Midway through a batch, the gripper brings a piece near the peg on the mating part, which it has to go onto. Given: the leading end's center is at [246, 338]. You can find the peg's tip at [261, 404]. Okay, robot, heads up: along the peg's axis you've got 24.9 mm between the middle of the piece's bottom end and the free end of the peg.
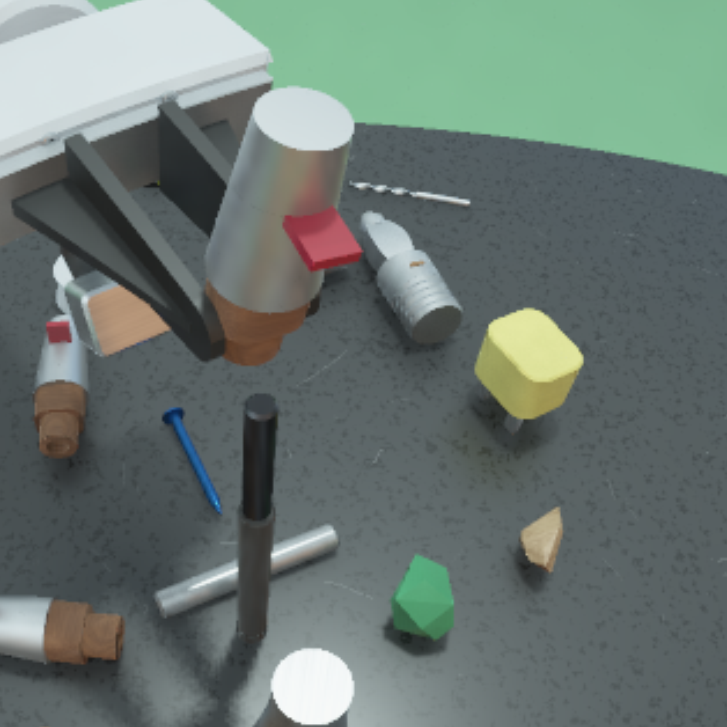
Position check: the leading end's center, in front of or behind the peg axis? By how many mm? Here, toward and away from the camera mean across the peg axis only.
0 mm
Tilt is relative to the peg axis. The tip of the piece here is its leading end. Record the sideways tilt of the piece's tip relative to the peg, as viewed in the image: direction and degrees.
Left, 7°
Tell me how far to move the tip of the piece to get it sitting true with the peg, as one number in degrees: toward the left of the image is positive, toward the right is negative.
-7°
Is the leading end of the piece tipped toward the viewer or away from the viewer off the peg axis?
away
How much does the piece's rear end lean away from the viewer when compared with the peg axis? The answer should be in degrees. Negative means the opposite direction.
-6
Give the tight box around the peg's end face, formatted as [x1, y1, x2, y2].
[247, 393, 275, 414]
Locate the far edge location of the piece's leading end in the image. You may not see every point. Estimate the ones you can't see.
[247, 310]
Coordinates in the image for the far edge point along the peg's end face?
[261, 393]
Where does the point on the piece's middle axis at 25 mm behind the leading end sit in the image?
[263, 271]
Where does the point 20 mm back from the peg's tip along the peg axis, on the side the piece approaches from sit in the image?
[263, 353]
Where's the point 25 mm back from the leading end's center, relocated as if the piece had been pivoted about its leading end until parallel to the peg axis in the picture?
[248, 261]
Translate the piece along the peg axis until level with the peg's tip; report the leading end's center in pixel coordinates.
[244, 402]
